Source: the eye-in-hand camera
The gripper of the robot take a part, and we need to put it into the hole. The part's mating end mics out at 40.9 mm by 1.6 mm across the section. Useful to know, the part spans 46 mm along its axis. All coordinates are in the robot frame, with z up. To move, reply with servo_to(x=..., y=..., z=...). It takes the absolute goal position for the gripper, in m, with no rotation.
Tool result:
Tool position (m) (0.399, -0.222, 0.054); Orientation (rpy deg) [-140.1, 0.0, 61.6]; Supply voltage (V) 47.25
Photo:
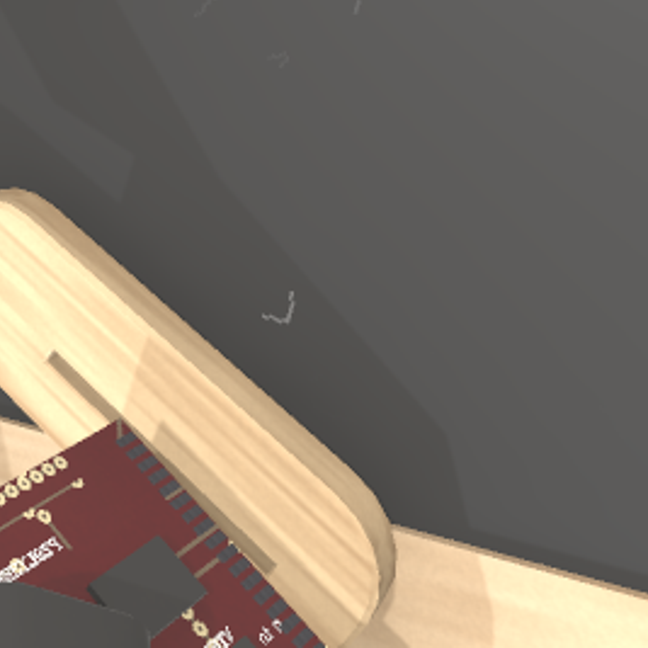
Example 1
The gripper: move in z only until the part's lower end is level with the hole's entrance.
servo_to(x=0.399, y=-0.222, z=0.039)
